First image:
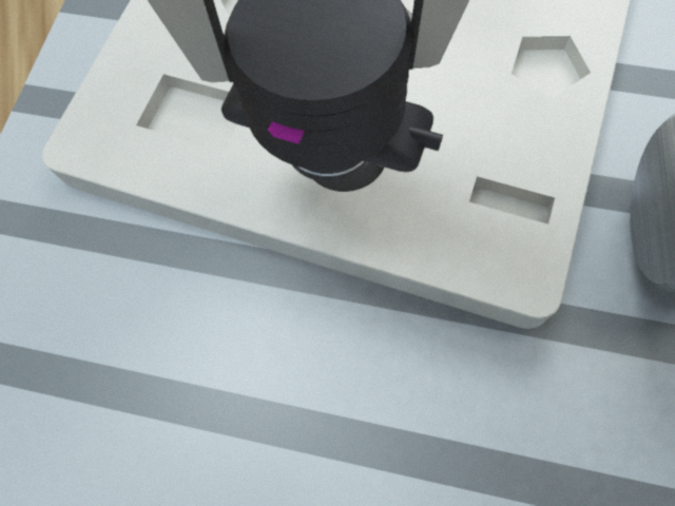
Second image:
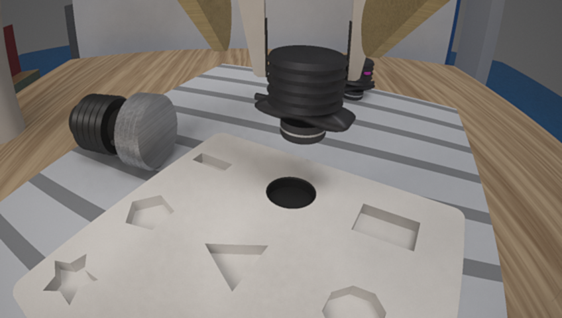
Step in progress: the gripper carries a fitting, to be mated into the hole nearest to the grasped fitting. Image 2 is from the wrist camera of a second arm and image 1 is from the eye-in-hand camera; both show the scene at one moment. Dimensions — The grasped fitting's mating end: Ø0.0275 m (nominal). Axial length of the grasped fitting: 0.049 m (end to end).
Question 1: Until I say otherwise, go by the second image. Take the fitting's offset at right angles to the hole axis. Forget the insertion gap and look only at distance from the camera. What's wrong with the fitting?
Too far from the camera.

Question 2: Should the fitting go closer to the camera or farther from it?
Closer

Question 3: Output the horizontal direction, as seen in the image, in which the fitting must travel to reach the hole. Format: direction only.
left
